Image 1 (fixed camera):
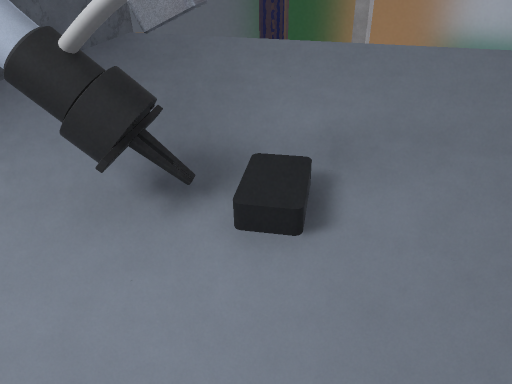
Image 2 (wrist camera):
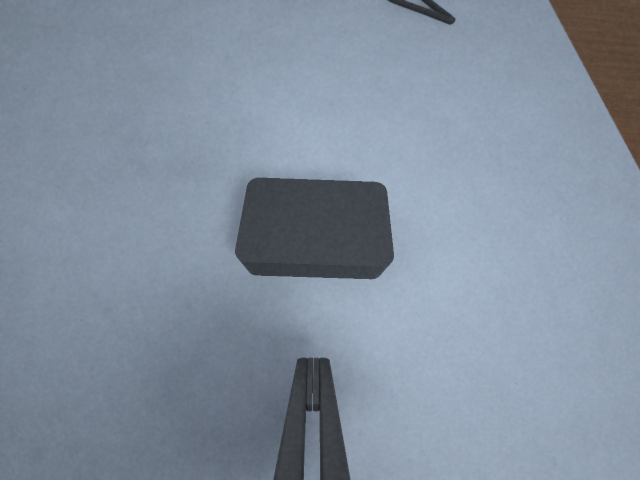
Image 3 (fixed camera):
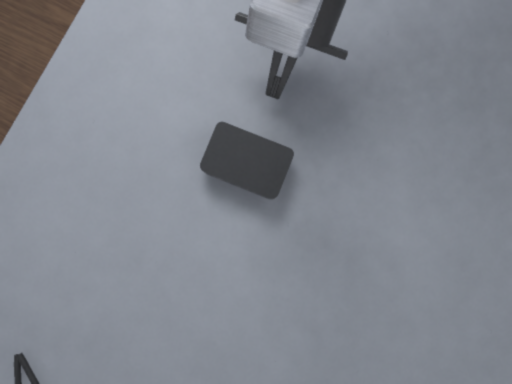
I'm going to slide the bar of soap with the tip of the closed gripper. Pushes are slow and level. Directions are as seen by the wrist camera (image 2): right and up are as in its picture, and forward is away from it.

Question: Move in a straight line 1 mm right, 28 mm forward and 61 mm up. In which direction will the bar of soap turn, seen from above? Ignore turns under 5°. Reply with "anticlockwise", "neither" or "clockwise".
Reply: neither

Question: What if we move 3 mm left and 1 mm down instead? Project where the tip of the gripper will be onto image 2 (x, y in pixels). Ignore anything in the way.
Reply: (306, 362)
